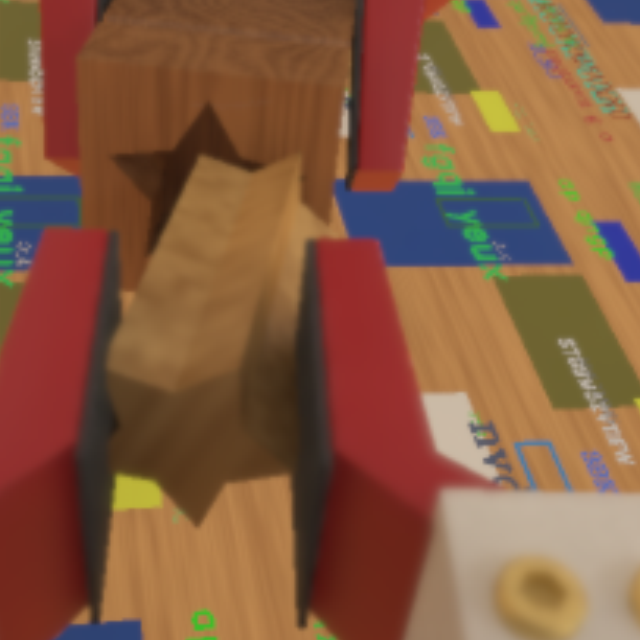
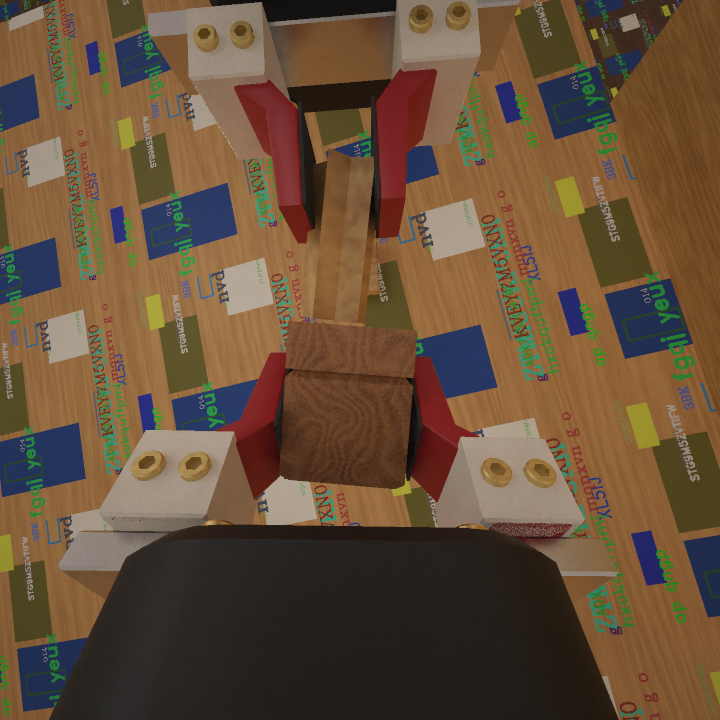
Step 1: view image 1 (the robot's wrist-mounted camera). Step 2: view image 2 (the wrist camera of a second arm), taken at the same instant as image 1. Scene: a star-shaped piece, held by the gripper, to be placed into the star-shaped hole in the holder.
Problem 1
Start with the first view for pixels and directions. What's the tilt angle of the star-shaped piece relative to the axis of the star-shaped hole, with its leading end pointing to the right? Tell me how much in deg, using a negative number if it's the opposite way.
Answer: 3

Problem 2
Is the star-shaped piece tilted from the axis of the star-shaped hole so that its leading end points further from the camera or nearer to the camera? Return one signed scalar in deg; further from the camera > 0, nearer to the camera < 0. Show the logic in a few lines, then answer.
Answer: Leading end at (257, 214)
30 mm back along its center line: (205, 374)
If it were straight, that would be at (217, 389)
The difference has a component of 11.2 px nearer to the camera
At about 8.45 px/mm, that's 11.2 / 8.45 = 1.3 mm
Its rear end leans asin(1.3 / 30) = 2° that way, so its leading end points further from the camera
=> 2

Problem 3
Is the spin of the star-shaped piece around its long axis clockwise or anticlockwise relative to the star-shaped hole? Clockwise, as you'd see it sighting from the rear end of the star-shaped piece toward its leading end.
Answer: clockwise
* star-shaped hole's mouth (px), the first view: (205, 194)
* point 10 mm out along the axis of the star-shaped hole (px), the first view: (190, 241)
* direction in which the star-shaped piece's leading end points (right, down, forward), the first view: [0.15, -0.51, 0.85]
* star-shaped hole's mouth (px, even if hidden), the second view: (355, 327)
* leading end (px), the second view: (333, 320)
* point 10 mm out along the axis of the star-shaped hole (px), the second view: (358, 290)
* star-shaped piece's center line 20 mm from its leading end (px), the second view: (341, 244)
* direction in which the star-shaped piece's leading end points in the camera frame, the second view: [-0.11, 0.99, 0.12]
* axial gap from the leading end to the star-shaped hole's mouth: 1.6 mm
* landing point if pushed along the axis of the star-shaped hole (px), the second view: (332, 326)
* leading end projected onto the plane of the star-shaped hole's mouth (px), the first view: (259, 207)
